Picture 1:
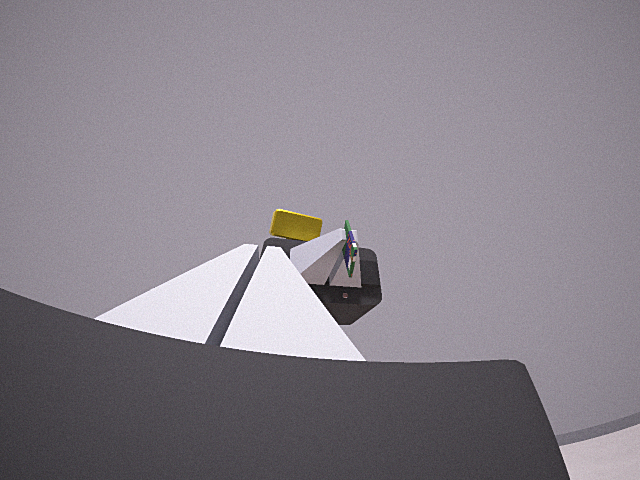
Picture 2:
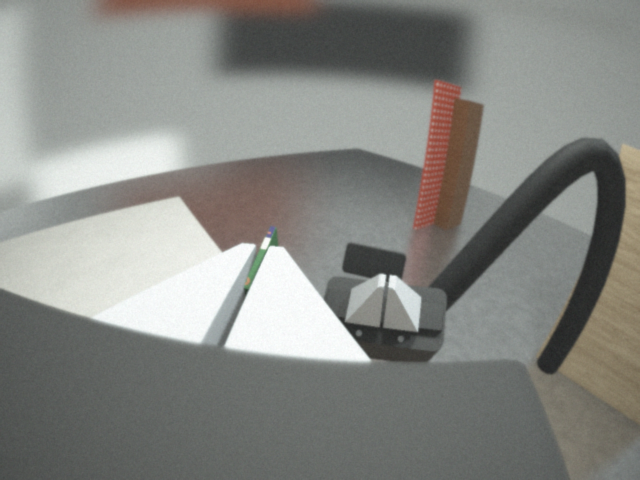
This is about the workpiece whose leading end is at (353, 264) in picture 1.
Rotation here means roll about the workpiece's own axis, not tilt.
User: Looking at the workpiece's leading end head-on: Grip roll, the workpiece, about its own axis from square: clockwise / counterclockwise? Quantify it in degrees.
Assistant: 10.1° counterclockwise
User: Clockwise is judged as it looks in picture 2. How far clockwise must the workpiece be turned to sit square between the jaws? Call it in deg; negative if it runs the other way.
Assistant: -10.1
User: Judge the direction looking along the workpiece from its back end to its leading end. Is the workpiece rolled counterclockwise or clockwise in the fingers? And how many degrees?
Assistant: 10.1° clockwise
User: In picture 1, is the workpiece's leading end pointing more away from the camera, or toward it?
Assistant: Toward
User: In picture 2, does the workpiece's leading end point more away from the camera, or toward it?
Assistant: Away
